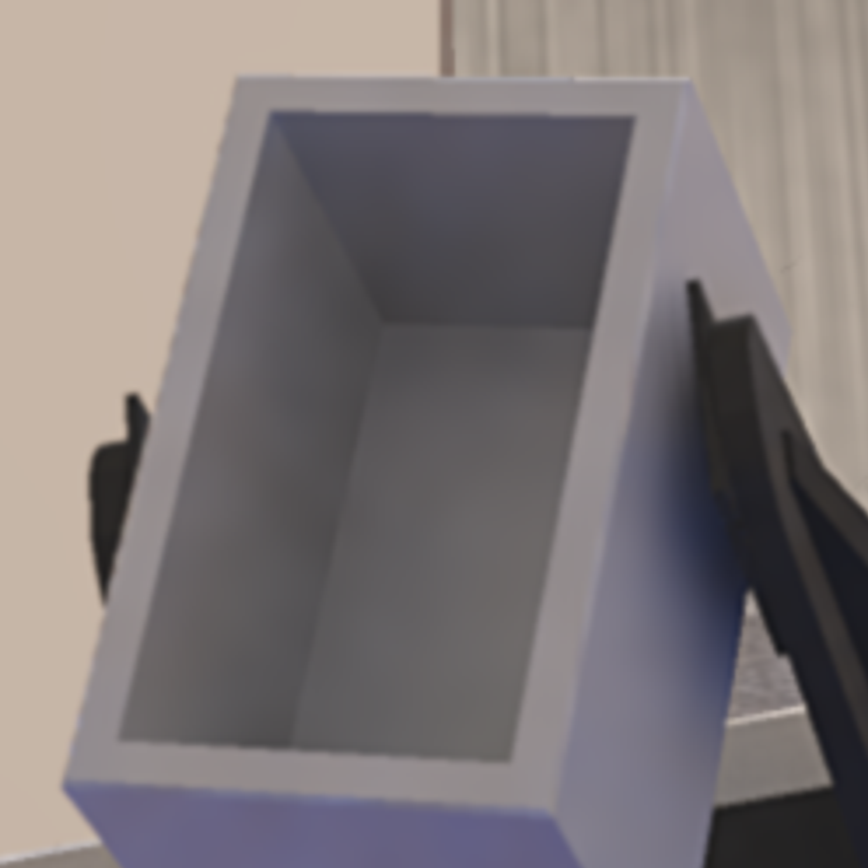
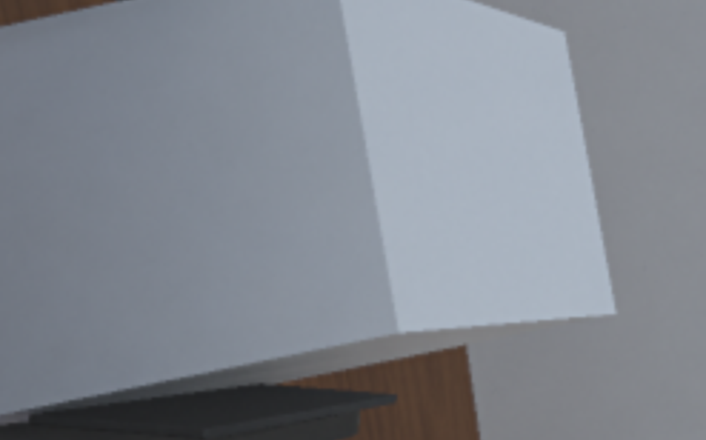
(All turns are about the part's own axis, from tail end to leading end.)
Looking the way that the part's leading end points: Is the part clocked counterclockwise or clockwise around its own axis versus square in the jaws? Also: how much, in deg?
16 degrees counterclockwise
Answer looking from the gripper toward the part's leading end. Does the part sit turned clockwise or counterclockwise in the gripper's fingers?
Counterclockwise
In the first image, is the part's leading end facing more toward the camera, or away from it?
Toward
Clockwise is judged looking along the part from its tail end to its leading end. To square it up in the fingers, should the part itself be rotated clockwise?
Yes
